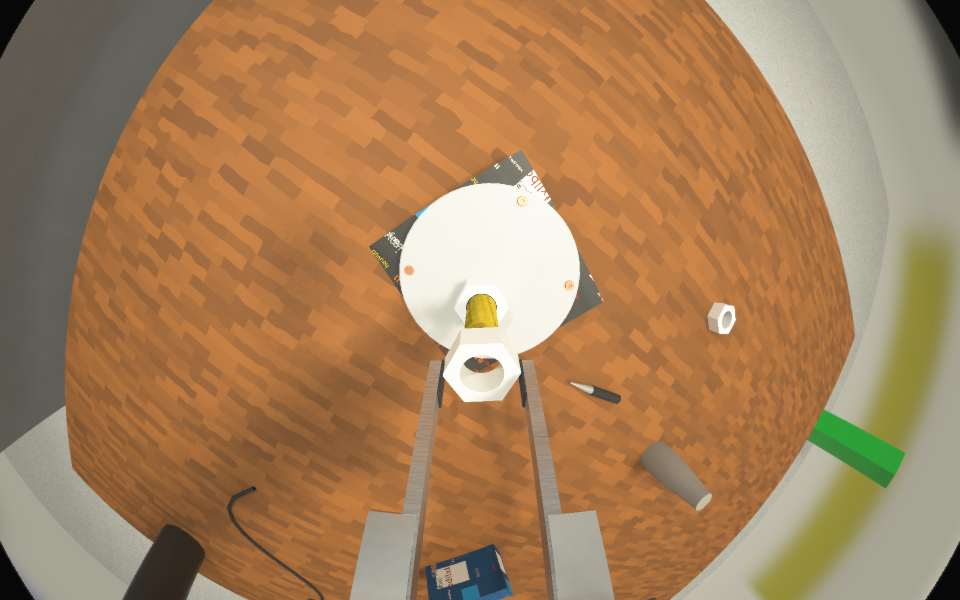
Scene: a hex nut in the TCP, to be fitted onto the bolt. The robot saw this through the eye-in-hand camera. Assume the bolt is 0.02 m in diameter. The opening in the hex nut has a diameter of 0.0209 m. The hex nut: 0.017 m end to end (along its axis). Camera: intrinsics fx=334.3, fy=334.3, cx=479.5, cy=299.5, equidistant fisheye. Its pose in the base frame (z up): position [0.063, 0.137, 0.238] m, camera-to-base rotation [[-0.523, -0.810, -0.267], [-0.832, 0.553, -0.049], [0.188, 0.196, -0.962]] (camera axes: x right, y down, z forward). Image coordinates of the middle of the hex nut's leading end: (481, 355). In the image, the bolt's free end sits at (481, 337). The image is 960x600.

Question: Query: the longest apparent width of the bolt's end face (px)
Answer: 33 px

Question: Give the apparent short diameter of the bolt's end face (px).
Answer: 30 px

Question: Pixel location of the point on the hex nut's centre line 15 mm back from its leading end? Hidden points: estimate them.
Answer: (481, 371)

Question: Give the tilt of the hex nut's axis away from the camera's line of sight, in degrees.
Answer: 30°

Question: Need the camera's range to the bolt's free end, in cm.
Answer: 18.2 cm

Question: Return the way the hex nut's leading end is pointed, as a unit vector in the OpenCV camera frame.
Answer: [-0.01, -0.35, 0.94]

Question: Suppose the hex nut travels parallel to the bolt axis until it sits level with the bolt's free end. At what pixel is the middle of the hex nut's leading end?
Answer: (481, 344)

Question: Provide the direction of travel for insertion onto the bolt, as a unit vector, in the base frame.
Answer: [0.00, -0.22, -0.97]

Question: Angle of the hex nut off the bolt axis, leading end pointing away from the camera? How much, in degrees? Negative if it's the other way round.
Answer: -2

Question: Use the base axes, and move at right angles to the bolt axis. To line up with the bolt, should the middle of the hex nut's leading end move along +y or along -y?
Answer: -y

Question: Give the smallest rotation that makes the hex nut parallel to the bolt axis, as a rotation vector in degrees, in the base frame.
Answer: [0, 2, -1]

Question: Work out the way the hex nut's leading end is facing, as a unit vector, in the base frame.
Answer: [0.04, -0.23, -0.97]

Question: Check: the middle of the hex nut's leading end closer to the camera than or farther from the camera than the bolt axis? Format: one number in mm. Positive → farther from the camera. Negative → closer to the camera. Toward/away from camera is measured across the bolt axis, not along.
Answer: +4

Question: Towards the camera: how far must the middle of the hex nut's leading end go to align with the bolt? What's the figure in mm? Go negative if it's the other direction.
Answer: +4
